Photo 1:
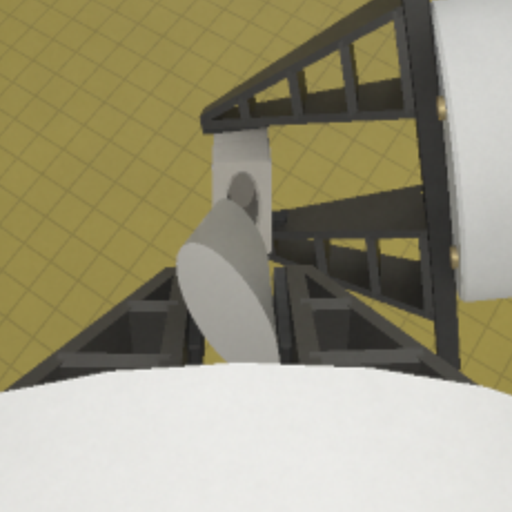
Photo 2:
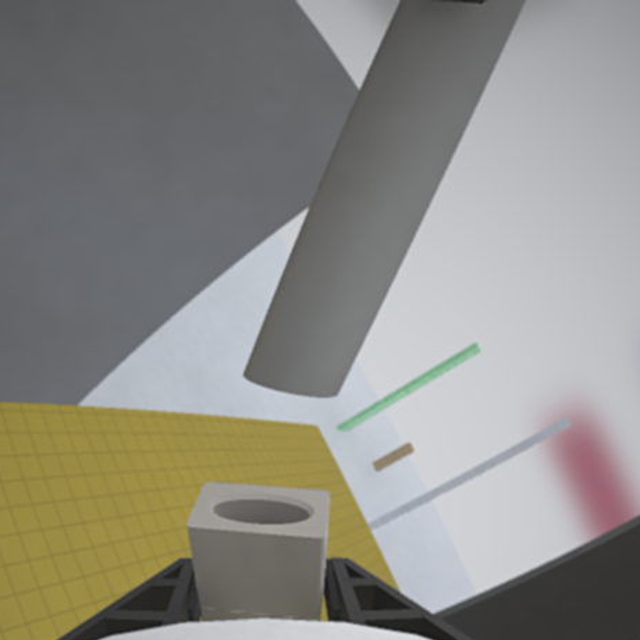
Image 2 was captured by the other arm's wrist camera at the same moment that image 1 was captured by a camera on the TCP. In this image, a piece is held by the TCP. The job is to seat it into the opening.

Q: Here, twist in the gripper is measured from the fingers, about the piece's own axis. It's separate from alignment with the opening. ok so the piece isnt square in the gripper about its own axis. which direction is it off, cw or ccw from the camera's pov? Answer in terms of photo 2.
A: ccw
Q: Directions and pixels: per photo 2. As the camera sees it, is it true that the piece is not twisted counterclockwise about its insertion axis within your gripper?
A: No
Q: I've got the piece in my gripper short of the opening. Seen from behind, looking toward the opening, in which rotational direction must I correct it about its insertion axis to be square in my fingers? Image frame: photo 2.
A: Clockwise
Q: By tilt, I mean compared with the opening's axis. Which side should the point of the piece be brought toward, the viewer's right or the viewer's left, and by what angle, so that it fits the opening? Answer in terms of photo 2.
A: The viewer's right, 22°
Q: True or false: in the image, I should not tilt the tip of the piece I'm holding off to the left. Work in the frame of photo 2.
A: True
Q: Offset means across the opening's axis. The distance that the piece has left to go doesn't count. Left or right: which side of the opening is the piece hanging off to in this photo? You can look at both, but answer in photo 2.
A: right
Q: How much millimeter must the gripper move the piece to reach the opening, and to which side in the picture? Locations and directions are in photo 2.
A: 5.2 mm to the left
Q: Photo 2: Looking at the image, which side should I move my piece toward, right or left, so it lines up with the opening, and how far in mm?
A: Left, 5.2 mm
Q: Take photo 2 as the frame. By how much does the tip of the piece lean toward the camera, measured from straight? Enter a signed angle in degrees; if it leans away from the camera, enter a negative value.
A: -2°
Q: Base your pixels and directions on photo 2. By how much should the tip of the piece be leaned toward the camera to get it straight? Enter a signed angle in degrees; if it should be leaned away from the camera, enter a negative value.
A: 2°
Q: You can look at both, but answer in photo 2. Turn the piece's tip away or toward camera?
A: toward
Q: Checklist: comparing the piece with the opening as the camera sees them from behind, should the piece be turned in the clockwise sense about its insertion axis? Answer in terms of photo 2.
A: Yes
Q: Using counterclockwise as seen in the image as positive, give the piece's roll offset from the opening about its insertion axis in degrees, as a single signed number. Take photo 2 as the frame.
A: 32
